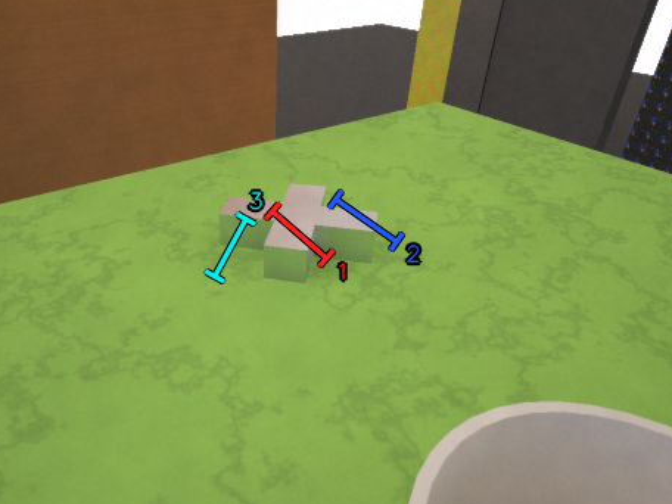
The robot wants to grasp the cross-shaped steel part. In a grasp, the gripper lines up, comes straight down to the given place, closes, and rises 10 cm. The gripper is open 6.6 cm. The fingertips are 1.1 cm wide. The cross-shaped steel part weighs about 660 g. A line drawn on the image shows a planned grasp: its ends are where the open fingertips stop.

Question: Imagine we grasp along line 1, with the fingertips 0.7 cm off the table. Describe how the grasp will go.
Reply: It's held firmly, and lifts cleanly.
